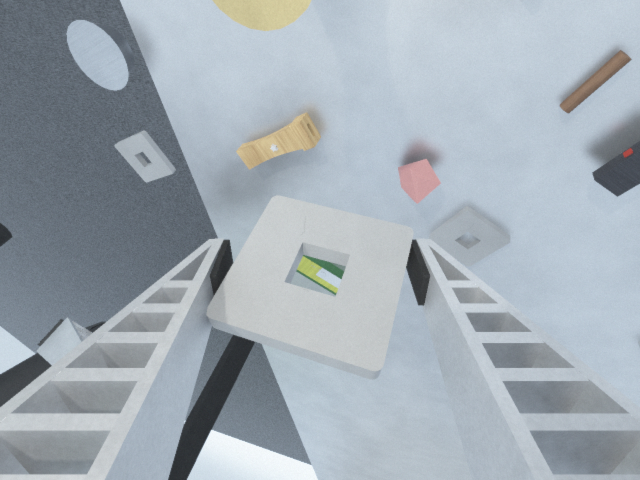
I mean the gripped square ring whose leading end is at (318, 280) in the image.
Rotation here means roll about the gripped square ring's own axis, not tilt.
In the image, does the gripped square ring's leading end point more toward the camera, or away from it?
Away
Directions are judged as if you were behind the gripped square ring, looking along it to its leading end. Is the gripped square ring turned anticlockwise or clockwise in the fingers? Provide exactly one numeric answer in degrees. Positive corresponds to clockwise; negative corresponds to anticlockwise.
+18
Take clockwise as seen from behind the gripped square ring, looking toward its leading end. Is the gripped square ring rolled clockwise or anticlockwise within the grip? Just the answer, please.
Clockwise
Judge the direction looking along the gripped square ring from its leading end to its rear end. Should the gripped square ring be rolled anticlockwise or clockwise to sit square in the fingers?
Clockwise
